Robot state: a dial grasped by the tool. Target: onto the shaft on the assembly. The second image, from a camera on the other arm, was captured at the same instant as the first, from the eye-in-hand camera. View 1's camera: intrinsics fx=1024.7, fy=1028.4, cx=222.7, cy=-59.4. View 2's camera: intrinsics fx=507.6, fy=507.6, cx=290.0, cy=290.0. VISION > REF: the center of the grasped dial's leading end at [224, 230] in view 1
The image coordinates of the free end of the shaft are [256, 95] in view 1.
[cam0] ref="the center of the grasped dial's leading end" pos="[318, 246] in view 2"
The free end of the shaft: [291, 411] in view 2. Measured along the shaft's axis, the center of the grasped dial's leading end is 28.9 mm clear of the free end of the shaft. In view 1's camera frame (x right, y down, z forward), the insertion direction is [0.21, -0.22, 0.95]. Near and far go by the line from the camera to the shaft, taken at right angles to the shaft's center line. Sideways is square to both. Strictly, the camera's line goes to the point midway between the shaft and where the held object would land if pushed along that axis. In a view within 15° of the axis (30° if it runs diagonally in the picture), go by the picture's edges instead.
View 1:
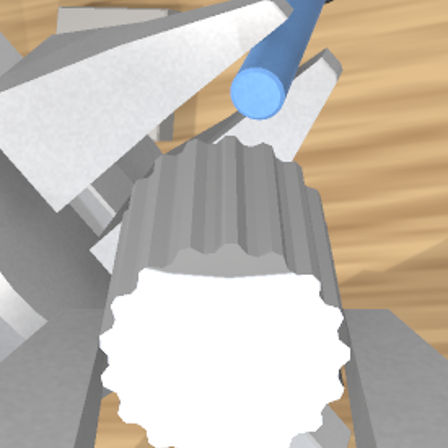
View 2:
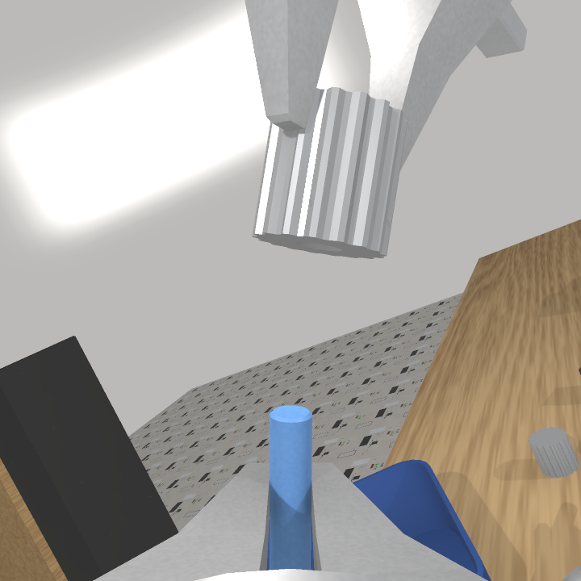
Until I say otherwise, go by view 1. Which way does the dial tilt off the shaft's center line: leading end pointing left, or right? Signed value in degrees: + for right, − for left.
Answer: -11
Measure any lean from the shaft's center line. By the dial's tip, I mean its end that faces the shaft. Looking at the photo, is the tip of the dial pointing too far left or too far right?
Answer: It's pointing too far left.
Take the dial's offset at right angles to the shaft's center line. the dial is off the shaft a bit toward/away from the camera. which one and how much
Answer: away, 3.5 mm
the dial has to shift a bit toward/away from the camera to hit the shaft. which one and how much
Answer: toward, 3.5 mm
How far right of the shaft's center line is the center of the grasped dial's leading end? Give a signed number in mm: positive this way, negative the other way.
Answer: 3.2
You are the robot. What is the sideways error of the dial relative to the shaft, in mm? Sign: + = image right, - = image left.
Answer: +3.2 mm
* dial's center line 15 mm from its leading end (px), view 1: [224, 311]
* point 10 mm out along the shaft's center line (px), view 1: [242, 123]
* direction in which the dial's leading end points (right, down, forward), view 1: [0.00, -0.24, 0.97]
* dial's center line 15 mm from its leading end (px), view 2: [332, 157]
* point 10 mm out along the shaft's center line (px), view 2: [291, 356]
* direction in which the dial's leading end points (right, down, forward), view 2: [-0.16, 0.99, -0.02]
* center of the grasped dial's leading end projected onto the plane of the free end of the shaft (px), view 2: [316, 415]
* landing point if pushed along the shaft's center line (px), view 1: [267, 127]
